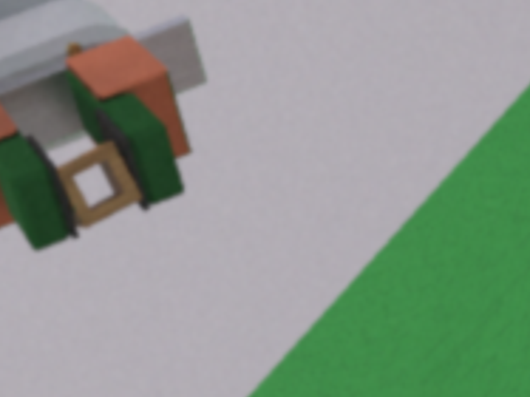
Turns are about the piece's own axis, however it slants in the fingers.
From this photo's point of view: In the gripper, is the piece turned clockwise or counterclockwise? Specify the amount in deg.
Counterclockwise, 6°
